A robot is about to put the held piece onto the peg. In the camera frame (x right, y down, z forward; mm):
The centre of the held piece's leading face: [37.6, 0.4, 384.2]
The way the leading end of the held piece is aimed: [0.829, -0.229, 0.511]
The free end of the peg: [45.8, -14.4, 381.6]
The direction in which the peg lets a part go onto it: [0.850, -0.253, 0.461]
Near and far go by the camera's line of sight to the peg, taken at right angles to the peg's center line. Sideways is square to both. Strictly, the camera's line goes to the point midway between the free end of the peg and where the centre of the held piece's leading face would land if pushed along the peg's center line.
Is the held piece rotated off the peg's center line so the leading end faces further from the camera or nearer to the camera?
further

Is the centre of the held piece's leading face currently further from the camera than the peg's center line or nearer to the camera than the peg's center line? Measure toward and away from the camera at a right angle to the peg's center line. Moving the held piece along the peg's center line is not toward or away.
further

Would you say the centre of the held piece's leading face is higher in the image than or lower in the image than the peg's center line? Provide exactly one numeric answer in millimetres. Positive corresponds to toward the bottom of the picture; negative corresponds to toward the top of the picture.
12

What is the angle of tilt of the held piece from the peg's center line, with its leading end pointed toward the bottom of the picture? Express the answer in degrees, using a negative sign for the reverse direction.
1
